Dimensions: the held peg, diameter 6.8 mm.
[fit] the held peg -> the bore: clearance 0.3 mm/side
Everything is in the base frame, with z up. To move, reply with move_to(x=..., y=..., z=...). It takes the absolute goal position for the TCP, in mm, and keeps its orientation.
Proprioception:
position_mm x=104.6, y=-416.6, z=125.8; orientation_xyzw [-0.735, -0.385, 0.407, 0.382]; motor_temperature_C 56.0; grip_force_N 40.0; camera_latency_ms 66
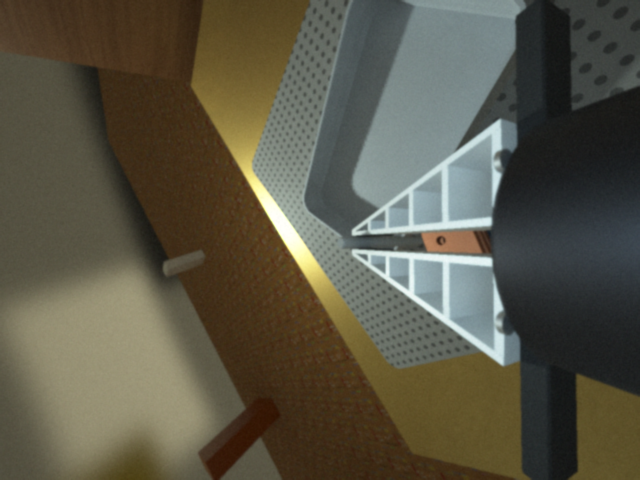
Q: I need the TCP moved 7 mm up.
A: move_to(x=104.6, y=-416.6, z=132.8)
